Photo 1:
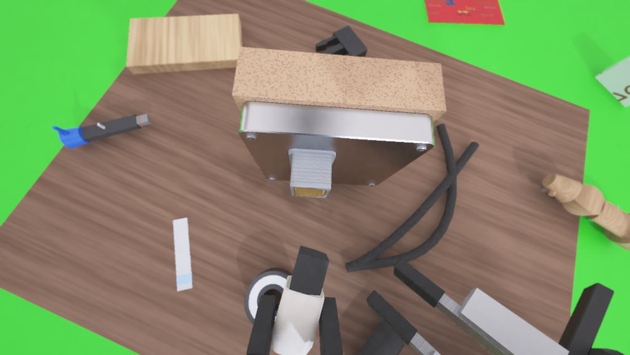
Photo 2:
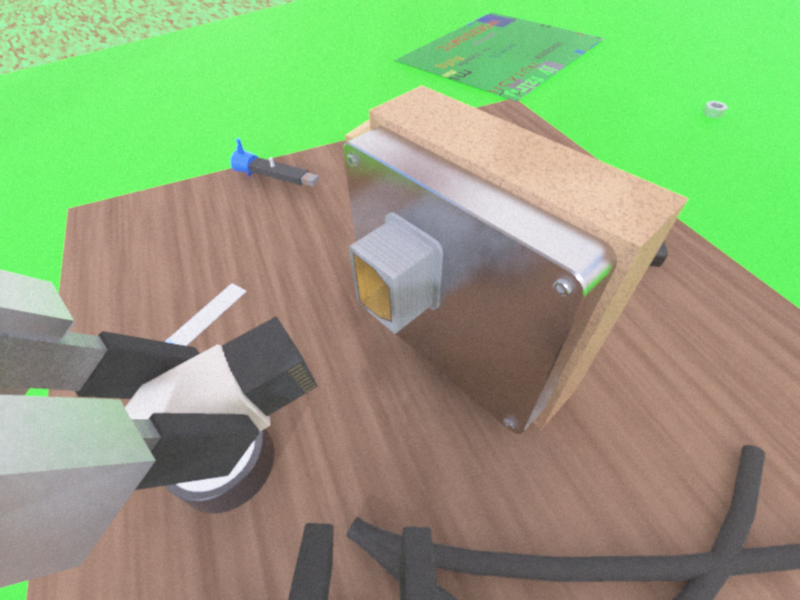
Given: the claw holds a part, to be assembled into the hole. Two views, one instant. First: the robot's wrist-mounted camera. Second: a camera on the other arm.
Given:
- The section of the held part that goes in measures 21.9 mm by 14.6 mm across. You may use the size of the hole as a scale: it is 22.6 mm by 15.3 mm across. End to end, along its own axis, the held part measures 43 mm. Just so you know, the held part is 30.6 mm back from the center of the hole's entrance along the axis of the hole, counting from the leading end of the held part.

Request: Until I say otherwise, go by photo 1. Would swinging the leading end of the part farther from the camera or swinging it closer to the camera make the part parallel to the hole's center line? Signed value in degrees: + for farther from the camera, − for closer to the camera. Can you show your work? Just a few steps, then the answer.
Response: If it were straight, the part would be seen about 94° from end-on
It's seen about 100° from end-on
Its tail end leans 100 - 94 = 6° farther from the camera, so its leading end points closer to the camera
Answer: 6

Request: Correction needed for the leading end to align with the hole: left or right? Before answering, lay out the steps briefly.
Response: Leading end at (313, 252), hole at (309, 192)
Gap along the axis ≈ 30.6 mm
Pushed straight in, it lands at (316, 192)
Its miss has a component of 6.9 px right
Scale that way ≈ 1.86 px/mm
Offset = 6.9 / 1.86 = 3.7 mm
Answer: left

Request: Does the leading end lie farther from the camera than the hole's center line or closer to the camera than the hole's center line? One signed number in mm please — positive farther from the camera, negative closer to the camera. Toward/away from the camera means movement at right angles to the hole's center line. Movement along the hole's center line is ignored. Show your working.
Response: Photo 1: leading end at (313, 252), hole at (309, 192)
Photo 2: leading end at (299, 355), hole at (373, 291)
Let g be the gap along the axis, d the offset away from photo 1's camera, and s the offset to the right in photo 1
s ≈ 3.7 mm
In photo 1 it looks 29.9 mm out along the axis: 0.98 g + 0.19 d = 29.9
In photo 2 it looks 2.5 mm across the axis (down is positive): 0.61 d + 0.79 s = 2.5
Solving: g = 30.6 mm, d = -0.7 mm
Answer: -0.7

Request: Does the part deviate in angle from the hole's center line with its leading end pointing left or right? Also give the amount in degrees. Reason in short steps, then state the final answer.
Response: Leading end at (313, 252)
30 mm back along its center line: (297, 315)
If it were straight, that would be at (310, 320)
The difference has a component of 14.2 px left
At about 2.11 px/mm, that's 14.2 / 2.11 = 6.7 mm
Its tail end leans asin(6.7 / 30) = 13° that way, so its leading end points right
Answer: right, 13°
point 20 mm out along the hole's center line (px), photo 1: (307, 230)
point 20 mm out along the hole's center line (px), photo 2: (322, 327)
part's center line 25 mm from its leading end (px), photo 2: (215, 402)
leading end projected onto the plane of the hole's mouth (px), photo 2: (380, 296)

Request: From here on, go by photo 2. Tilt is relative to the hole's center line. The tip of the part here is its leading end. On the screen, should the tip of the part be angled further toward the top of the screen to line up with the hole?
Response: Yes

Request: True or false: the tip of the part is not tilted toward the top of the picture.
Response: True
